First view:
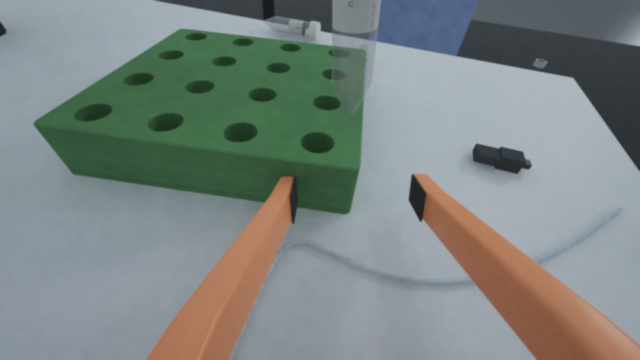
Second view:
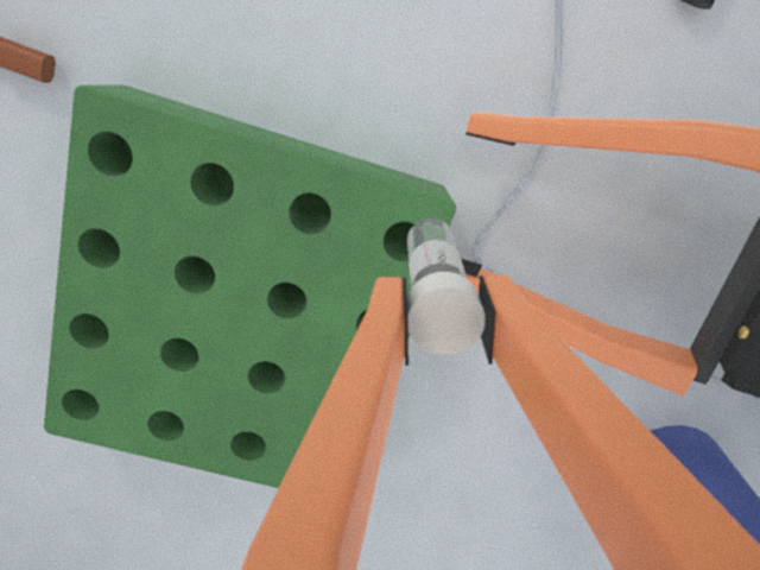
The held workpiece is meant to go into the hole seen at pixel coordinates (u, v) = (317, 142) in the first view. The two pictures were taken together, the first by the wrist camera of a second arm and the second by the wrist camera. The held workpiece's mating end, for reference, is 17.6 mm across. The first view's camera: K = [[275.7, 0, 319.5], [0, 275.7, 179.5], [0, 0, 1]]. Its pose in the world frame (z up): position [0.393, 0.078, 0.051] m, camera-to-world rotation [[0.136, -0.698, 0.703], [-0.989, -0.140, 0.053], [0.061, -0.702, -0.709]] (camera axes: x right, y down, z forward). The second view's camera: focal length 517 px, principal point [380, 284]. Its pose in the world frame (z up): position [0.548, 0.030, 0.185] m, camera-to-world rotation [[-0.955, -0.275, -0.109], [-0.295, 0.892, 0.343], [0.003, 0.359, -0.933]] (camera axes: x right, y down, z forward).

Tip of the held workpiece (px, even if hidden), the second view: [427, 226]
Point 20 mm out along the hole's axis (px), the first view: [319, 111]
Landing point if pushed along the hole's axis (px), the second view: [423, 213]
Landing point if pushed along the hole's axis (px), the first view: [344, 150]
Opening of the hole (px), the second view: [403, 241]
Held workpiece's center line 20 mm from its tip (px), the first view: [352, 72]
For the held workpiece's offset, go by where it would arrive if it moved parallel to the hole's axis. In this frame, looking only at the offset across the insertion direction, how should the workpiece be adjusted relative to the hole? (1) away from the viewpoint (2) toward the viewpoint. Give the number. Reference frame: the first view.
1
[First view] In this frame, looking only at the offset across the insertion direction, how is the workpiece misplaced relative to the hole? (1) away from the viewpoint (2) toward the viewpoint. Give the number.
2
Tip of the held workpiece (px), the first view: [349, 112]
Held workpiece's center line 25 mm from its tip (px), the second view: [432, 249]
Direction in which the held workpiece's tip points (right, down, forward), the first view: [0.03, 0.71, 0.70]
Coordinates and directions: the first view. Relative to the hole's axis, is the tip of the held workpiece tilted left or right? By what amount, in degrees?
5° right
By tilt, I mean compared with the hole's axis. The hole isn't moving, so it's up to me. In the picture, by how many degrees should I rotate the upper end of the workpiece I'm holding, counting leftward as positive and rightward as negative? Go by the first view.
-5°
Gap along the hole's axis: 23.7 mm
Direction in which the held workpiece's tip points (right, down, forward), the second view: [0.02, -0.44, 0.90]
